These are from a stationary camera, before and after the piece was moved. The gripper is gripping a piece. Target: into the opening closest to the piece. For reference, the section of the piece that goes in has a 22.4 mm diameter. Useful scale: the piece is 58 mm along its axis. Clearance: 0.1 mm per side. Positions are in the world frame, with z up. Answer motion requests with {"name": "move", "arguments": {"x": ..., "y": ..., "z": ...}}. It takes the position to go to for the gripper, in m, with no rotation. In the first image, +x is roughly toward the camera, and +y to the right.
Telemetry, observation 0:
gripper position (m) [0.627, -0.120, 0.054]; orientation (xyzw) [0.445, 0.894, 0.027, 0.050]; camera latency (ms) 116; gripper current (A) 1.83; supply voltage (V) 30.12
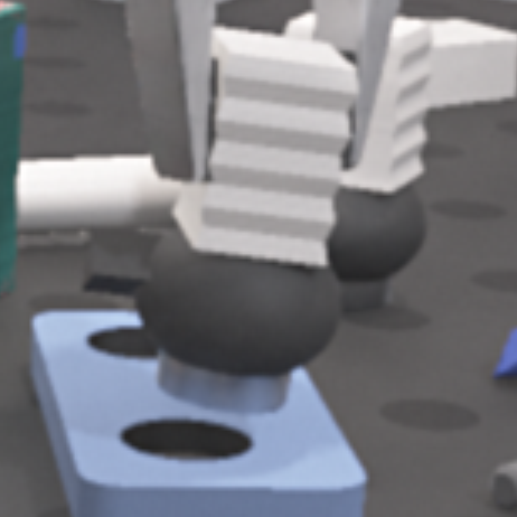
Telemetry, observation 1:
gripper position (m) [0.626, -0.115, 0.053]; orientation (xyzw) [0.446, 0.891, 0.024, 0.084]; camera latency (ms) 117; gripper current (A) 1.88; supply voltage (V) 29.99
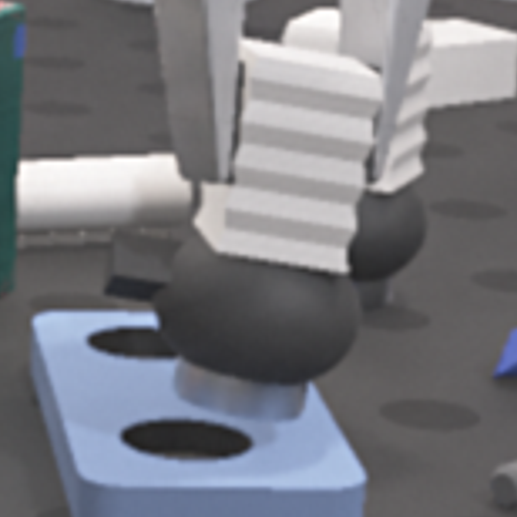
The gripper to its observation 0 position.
{"name": "move", "arguments": {"x": 0.627, "y": -0.120, "z": 0.054}}
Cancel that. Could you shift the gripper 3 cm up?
{"name": "move", "arguments": {"x": 0.626, "y": -0.115, "z": 0.083}}
